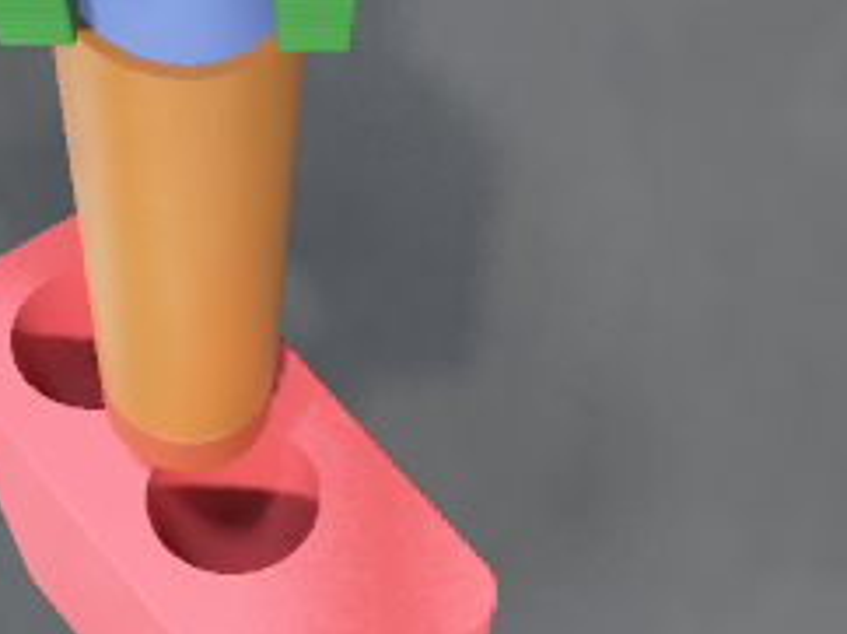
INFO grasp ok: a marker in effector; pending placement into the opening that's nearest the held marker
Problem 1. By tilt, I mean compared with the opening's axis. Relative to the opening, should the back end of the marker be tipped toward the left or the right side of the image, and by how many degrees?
Toward the left side, 4 degrees
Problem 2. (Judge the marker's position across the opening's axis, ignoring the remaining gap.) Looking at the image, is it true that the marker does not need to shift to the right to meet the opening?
No
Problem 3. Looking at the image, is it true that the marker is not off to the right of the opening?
Yes
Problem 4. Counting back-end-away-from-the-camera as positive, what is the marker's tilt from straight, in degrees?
-6 degrees
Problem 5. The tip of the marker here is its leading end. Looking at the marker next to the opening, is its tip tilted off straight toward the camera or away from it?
Its tip is tilted off away from the camera.
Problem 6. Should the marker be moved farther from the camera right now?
No
